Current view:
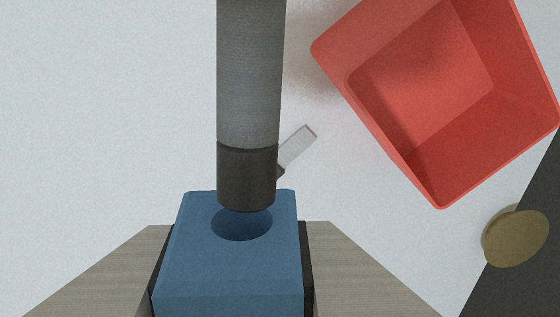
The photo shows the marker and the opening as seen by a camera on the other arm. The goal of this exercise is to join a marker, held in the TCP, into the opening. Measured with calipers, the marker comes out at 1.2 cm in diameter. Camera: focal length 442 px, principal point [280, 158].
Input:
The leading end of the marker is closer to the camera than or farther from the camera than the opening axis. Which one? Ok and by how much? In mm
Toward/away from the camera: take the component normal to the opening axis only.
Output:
Farther, 2.3 mm
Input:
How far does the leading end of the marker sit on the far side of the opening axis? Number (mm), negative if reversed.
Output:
2.3
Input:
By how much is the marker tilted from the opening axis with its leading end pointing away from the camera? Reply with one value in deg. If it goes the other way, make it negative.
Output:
-6
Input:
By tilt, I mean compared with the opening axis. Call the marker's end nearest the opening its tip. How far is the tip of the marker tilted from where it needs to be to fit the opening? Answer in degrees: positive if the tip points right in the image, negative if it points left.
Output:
-5°
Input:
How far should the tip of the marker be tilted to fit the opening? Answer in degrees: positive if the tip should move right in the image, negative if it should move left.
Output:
+5°
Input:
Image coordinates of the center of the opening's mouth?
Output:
[242, 221]
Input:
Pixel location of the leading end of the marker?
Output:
[245, 201]
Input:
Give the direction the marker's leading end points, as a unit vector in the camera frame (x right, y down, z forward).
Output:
[-0.05, 0.93, 0.37]
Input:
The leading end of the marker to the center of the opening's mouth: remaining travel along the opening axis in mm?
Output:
3.2 mm
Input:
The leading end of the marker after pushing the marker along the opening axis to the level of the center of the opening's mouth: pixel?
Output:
[246, 214]
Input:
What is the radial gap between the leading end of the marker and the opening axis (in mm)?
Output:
2.5 mm
